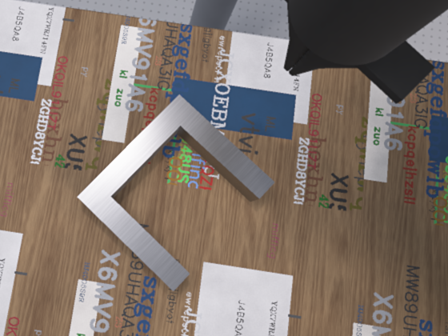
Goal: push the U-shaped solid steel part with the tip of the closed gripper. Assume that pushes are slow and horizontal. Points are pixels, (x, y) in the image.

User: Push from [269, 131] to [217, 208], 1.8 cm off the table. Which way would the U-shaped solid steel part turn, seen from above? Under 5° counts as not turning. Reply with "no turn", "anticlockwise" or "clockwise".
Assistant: clockwise
